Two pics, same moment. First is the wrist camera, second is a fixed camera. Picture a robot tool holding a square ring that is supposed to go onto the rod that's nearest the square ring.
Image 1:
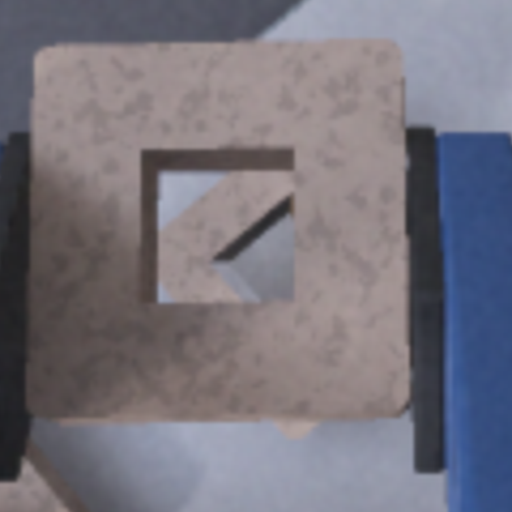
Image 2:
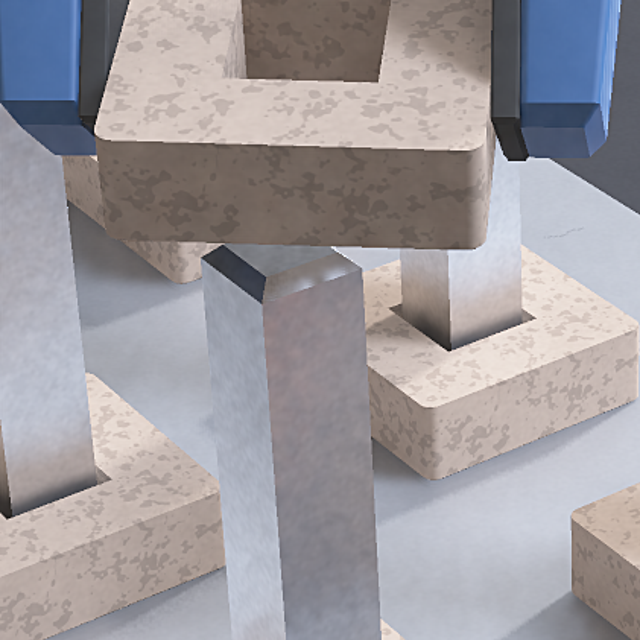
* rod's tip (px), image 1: (283, 268)
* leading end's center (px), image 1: (231, 243)
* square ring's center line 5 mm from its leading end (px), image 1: (224, 233)
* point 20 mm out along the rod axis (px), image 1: (268, 268)
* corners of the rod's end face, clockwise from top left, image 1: (229, 263), (288, 213), (338, 273), (278, 322)
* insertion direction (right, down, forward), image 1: [0.00, 0.08, 1.00]
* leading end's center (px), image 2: (313, 137)
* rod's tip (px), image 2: (280, 248)
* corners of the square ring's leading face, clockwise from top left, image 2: (157, 31), (506, 42), (485, 253), (102, 242)
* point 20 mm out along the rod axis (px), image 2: (265, 30)
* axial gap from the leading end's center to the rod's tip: 11.5 mm
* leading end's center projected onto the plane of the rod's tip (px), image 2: (321, 261)
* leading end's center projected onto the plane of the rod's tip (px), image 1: (242, 244)
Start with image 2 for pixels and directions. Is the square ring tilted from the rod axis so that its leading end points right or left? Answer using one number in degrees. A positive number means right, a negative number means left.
0
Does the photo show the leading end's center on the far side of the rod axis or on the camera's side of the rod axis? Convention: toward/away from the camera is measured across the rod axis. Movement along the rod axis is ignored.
camera's side
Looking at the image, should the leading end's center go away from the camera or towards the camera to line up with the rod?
away
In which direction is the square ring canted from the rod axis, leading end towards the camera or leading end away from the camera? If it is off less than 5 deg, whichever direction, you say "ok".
away
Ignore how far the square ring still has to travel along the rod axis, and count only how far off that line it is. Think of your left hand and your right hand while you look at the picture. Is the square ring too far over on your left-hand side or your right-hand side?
It's too far over on the right-hand side.
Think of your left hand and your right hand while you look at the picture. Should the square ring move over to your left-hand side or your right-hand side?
It should move over to the left-hand side.
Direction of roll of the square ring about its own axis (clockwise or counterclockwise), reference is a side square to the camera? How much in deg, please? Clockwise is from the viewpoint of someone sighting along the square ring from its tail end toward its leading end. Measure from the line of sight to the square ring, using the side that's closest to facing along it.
clockwise, 8 deg
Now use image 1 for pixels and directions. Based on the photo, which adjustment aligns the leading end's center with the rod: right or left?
right
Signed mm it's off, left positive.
3.7 mm
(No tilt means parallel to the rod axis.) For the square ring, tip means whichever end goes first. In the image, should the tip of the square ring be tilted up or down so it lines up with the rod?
up
